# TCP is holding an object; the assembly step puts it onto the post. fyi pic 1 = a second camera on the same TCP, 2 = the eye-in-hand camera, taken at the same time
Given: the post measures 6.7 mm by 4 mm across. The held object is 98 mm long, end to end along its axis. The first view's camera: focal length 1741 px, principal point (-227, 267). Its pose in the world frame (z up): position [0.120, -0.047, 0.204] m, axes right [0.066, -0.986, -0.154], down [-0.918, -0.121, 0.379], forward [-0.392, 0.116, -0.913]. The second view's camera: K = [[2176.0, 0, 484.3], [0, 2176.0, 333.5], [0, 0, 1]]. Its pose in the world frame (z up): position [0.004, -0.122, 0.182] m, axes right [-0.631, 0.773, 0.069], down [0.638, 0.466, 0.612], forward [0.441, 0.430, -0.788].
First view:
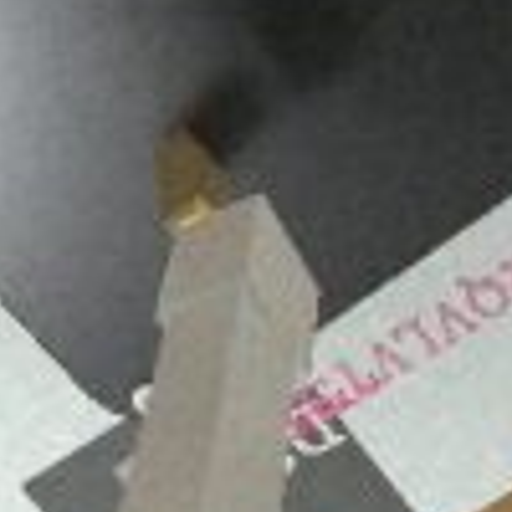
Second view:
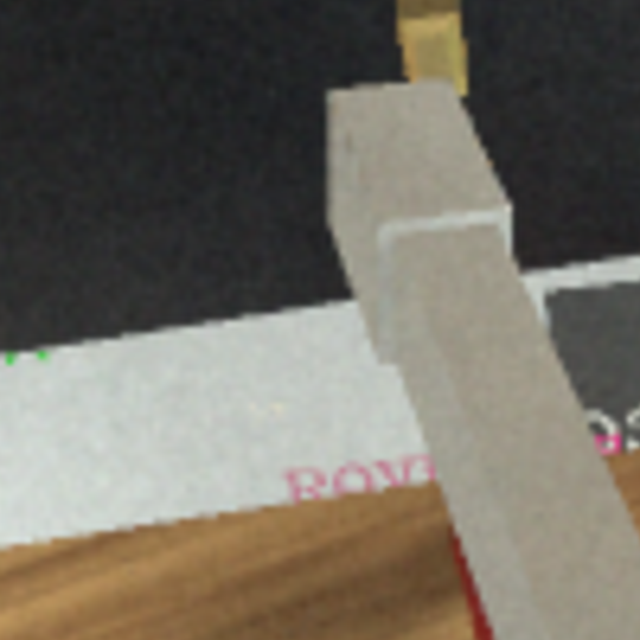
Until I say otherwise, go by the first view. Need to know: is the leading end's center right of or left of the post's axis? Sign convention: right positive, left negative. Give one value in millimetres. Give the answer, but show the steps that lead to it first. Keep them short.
Leading end at (247, 260), post at (204, 238)
Gap along the axis ≈ 10.6 mm
Pushed straight on, it lands at (237, 217)
Its miss has a component of 36.7 px right
Scale that way ≈ 11.15 px/mm
Offset = 36.7 / 11.15 = 3.3 mm
Answer: 3.3
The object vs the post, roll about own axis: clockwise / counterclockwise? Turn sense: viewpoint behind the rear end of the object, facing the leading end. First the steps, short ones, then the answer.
Across its leading end, its midline runs from (204, 278) to (292, 242)
Matched to the post, that would run from (209, 285) to (287, 235)
So it's rolled about 10° clockwise
Answer: Clockwise
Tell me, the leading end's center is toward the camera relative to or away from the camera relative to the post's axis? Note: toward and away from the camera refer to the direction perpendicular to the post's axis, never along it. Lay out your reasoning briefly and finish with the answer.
The first view: leading end at (247, 260), post at (204, 238)
The second view: leading end at (388, 152), post at (434, 65)
Let g be the gap along the axis, d the offset away from the first view's camera, and s the offset to the right in the first view
s ≈ 3.3 mm
In the first view it looks 2.6 mm out along the axis: 0.37 g + 0.93 d - 0.02 s = 2.6
In the second view it looks 5.4 mm out along the axis: 0.51 g - 0.79 d - 0.33 s = 5.4
Solving: g = 10.6 mm, d = -1.4 mm
Answer: Toward
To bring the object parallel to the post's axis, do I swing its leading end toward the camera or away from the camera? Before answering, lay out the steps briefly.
Leading end at (247, 260)
30 mm back along its center line: (214, 446)
If it were straight, that would be at (287, 419)
The difference has a component of 17.0 px away from the camera
At about 12.46 px/mm, that's 17.0 / 12.46 = 1.4 mm
Its rear end leans asin(1.4 / 30) = 3° that way, so its leading end points toward the camera
Answer: Away
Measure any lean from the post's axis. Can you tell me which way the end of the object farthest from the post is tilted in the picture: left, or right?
Left
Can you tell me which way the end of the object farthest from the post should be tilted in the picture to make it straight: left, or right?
Right
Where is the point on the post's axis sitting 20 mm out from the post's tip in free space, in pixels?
(221, 326)
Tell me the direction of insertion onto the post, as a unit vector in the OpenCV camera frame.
[0.15, -0.38, 0.91]
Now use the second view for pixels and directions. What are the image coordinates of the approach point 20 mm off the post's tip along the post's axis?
(450, 228)
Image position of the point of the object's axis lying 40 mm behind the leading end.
(555, 564)
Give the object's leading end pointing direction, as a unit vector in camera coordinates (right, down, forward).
[-0.25, -0.60, 0.76]
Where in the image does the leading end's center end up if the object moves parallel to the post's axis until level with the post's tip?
(383, 69)
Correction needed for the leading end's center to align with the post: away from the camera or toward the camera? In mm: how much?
Toward, 0.1 mm
